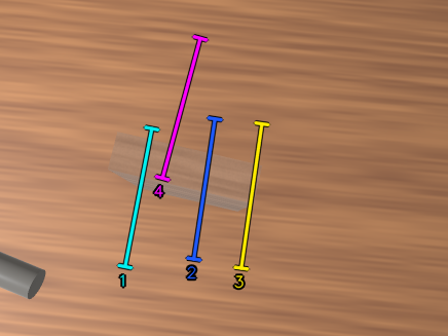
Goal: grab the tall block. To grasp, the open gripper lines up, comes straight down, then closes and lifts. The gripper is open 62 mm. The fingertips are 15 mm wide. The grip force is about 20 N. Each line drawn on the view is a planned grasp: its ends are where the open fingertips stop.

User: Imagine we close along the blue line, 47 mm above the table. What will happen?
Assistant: It's held firmly, and lifts cleanly.
